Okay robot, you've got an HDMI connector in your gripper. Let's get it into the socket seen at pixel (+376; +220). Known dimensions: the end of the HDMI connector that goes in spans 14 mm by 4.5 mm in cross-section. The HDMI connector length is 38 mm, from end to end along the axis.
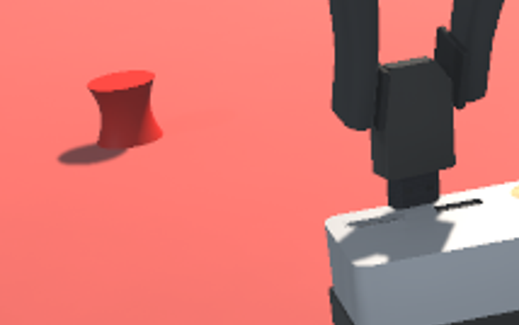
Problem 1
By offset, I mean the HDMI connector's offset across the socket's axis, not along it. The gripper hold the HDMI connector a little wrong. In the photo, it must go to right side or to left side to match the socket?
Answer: Left side
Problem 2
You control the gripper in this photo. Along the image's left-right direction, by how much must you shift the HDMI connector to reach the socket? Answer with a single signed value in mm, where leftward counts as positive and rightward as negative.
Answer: +10.6 mm
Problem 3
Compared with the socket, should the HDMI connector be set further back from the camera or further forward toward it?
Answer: Further forward
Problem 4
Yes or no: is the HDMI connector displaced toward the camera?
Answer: No
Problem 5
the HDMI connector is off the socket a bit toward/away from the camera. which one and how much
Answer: away, 7.7 mm
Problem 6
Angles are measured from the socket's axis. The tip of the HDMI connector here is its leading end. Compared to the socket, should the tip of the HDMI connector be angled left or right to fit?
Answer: Right.
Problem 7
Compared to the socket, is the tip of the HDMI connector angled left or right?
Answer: Left.
